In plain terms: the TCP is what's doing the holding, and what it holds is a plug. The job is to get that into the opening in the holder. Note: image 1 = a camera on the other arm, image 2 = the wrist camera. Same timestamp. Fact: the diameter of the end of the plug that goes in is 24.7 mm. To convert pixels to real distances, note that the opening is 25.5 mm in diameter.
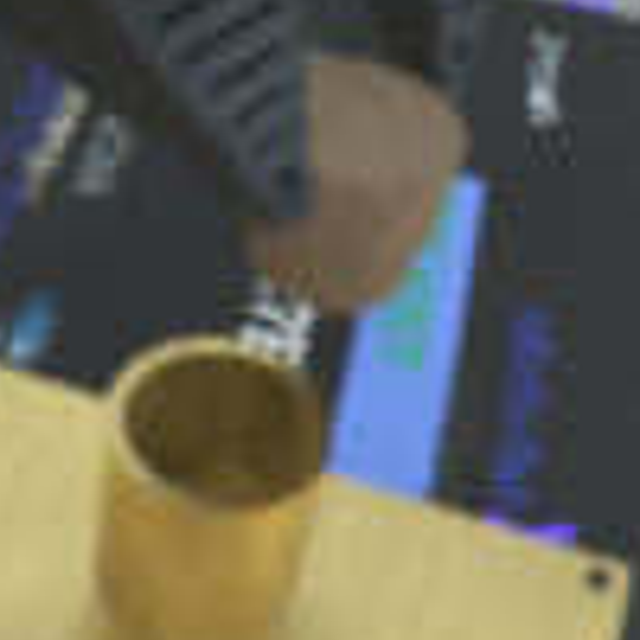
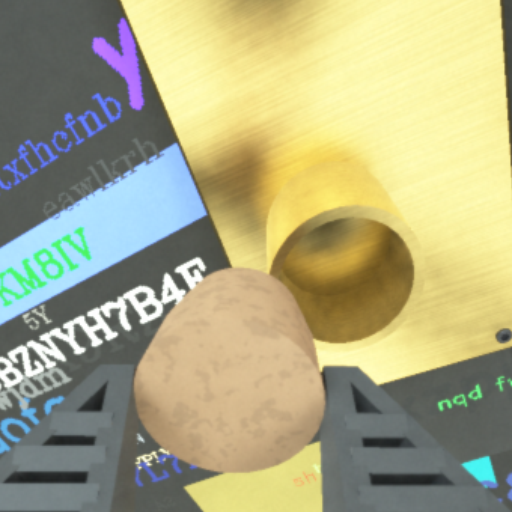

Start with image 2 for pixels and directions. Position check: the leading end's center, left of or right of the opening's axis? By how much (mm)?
19.3 mm left
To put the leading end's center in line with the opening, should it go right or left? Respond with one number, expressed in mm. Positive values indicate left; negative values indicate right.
-19.3
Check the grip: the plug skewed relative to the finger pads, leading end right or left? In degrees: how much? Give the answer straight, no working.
5° right
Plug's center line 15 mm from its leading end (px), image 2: (232, 374)
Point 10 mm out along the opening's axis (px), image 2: (352, 309)
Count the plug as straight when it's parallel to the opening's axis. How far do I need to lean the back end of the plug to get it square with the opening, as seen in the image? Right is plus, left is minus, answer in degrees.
3°
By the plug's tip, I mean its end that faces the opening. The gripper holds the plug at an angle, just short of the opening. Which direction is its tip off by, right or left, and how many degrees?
Right, 3 degrees
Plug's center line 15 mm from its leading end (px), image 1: (348, 168)
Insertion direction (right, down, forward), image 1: [-0.03, 0.71, 0.71]
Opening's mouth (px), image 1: (220, 422)
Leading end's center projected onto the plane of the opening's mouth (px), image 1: (310, 344)
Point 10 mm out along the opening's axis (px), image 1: (229, 369)
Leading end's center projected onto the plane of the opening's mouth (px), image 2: (243, 286)
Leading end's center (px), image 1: (327, 260)
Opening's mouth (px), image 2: (345, 285)
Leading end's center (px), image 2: (240, 325)
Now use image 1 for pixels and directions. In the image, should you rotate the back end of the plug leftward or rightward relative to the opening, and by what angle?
Leftward, 2°
